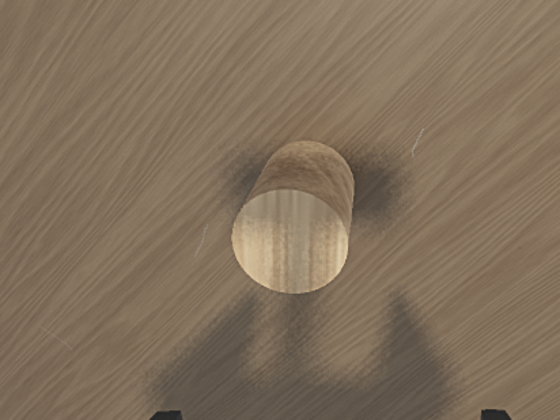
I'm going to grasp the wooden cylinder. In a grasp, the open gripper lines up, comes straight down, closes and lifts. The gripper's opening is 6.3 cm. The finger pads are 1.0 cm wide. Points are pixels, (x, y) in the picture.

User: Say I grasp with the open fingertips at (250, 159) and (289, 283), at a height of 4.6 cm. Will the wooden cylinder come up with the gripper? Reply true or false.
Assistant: true
